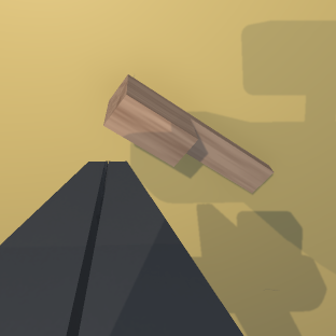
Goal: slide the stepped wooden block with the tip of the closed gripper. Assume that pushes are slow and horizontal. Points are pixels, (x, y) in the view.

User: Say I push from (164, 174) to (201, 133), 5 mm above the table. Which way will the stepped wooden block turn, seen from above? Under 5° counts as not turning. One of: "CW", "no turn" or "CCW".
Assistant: CCW
